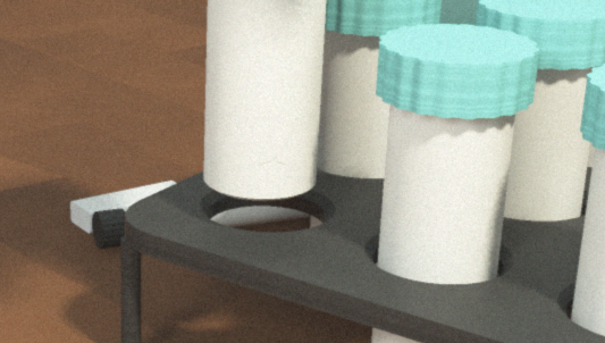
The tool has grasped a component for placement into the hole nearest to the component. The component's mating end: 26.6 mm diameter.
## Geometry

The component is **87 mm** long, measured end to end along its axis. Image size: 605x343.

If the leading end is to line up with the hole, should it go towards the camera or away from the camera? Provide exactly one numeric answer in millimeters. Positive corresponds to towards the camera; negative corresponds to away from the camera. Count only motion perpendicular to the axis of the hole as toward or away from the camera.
-7.1

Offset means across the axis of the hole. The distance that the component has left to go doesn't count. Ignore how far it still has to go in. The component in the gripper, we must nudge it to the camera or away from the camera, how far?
Away from the camera, 7.1 mm.

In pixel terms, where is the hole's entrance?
(267, 206)

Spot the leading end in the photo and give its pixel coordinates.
(259, 182)

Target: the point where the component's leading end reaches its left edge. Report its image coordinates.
(209, 180)

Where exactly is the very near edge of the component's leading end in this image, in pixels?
(258, 200)

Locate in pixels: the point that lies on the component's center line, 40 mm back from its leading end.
(265, 16)

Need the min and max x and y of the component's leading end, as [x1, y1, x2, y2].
[209, 165, 309, 200]

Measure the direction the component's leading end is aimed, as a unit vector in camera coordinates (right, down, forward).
[0.00, 0.91, 0.41]

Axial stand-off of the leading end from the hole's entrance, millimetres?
8.8 mm

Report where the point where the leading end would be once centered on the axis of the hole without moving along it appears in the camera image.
(268, 172)

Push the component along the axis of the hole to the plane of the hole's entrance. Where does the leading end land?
(258, 216)

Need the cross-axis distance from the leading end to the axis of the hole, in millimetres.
7.4 mm
